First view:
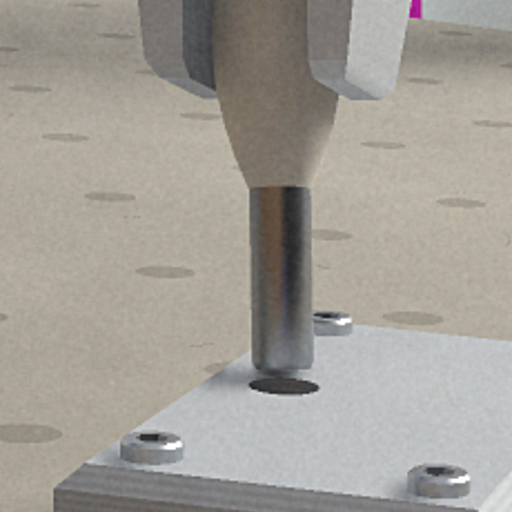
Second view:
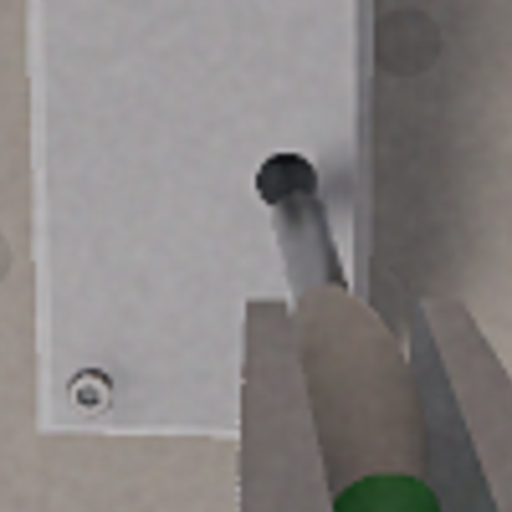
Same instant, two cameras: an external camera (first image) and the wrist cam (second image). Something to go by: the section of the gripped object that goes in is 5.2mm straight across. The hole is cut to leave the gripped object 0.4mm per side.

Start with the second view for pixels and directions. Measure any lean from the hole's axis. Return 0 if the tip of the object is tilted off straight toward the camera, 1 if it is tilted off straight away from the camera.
0

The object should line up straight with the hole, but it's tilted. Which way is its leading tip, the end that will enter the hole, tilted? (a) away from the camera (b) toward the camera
b

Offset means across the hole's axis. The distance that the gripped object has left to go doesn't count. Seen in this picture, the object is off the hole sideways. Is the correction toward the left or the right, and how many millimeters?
Toward the left, 1 mm

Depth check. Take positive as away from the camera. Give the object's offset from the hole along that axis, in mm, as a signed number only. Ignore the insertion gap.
+3

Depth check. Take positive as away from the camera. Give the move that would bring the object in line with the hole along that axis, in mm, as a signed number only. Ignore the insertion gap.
-3

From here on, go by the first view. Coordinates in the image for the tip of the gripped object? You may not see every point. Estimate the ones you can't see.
[283, 369]

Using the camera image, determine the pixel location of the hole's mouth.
[284, 386]

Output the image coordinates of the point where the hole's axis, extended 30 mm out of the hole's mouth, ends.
[299, 25]

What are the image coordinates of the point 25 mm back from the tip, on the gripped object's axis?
[277, 73]

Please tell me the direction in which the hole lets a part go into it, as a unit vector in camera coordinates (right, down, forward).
[-0.08, 0.96, 0.25]

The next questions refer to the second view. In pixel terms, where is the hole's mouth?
[286, 182]

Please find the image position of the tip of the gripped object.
[296, 212]

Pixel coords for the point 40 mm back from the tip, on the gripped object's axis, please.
[382, 509]

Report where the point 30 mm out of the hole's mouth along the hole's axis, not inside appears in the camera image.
[294, 298]

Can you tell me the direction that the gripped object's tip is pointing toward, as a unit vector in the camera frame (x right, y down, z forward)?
[-0.05, -0.43, 0.90]

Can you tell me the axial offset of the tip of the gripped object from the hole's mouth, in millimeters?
1 mm

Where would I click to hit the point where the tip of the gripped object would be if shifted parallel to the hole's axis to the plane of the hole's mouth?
[296, 210]

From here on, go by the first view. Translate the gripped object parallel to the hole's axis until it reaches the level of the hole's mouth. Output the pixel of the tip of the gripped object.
[282, 377]

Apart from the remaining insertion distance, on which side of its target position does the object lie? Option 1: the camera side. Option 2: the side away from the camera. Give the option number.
2

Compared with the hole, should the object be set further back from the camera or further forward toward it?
Further forward
